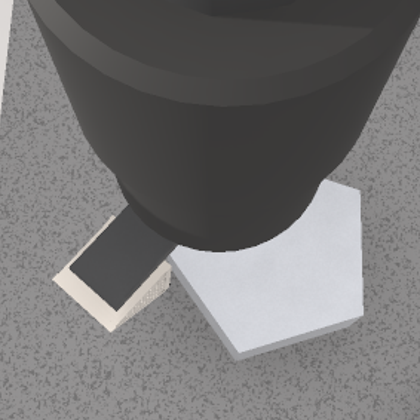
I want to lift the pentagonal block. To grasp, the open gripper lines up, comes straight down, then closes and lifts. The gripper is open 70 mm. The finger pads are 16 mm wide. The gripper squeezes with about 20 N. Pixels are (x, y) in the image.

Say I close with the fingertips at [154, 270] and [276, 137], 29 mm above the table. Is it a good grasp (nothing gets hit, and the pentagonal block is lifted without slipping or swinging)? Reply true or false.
true
